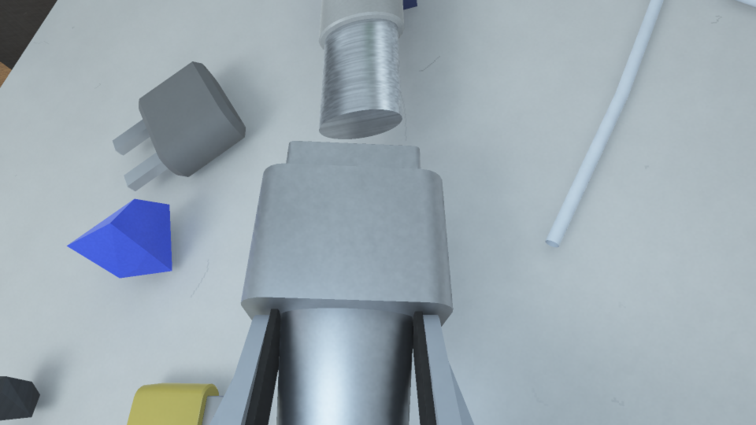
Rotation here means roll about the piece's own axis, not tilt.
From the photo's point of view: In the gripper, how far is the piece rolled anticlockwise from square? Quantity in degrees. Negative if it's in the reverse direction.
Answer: -3
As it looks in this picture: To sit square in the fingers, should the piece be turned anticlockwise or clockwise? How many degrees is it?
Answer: Anticlockwise, 3°
